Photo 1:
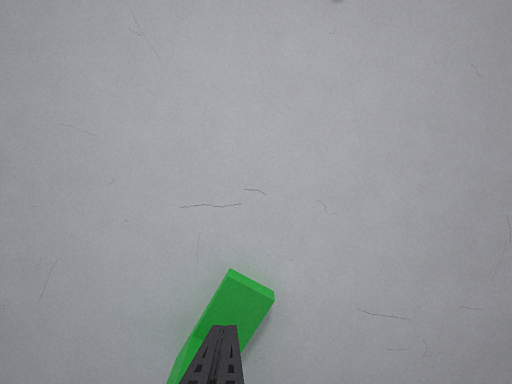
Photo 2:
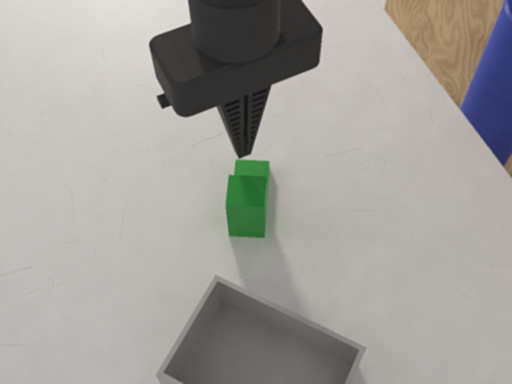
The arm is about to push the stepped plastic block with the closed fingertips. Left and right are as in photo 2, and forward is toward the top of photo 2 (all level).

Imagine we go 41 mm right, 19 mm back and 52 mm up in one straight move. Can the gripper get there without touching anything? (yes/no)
yes
